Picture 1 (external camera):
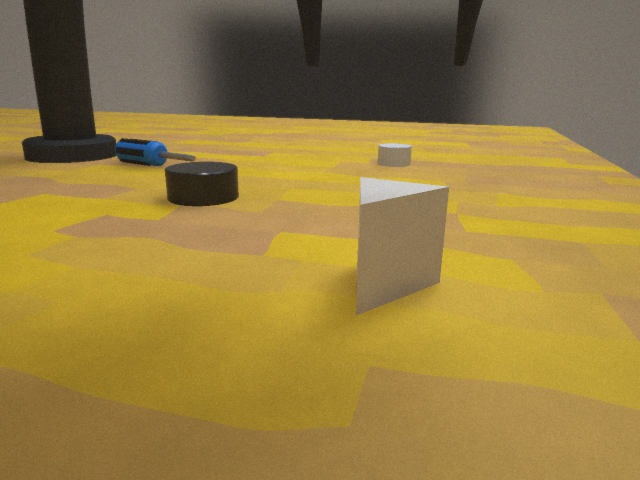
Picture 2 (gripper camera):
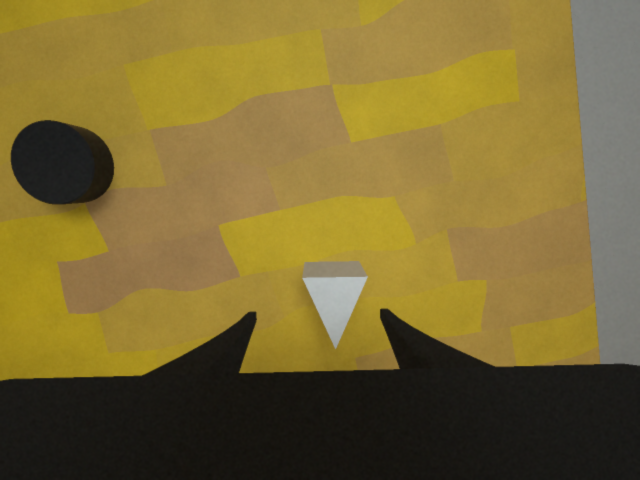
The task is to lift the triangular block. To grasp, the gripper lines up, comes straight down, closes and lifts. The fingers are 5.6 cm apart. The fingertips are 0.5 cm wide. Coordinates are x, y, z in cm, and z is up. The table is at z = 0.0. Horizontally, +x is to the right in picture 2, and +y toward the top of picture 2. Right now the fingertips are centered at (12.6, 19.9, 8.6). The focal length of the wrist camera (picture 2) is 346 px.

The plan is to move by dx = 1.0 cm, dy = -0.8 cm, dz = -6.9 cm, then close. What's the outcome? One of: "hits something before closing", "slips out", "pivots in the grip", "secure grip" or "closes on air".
secure grip

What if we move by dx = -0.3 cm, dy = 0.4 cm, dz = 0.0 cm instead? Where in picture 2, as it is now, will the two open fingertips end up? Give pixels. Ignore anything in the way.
(249, 307) and (373, 304)

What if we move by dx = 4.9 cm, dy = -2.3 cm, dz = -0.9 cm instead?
(360, 353) and (474, 350)
